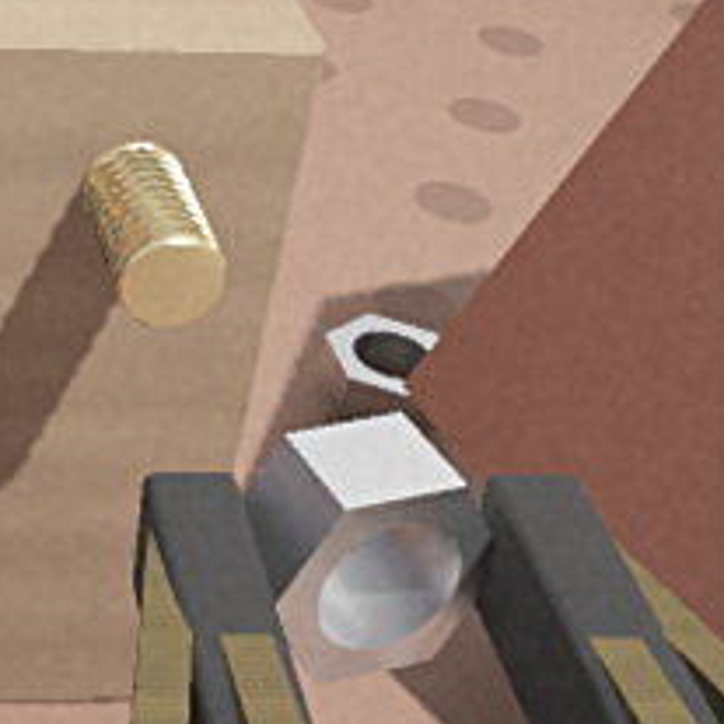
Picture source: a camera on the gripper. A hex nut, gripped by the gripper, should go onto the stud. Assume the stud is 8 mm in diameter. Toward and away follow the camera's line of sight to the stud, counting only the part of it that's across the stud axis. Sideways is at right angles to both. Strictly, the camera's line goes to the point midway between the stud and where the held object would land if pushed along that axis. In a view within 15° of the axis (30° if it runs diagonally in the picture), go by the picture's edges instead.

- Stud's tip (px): (173, 285)
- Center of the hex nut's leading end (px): (327, 508)
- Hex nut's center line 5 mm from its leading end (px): (372, 565)
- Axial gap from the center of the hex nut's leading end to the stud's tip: 23 mm
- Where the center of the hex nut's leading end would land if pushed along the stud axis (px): (224, 277)
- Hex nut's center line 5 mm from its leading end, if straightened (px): (354, 570)

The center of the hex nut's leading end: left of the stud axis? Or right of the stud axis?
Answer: Right

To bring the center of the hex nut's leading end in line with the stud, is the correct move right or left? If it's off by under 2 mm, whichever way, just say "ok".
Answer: Left

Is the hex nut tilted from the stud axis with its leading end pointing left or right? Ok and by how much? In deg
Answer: 12° left

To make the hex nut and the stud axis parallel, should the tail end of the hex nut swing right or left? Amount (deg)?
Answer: 12° left
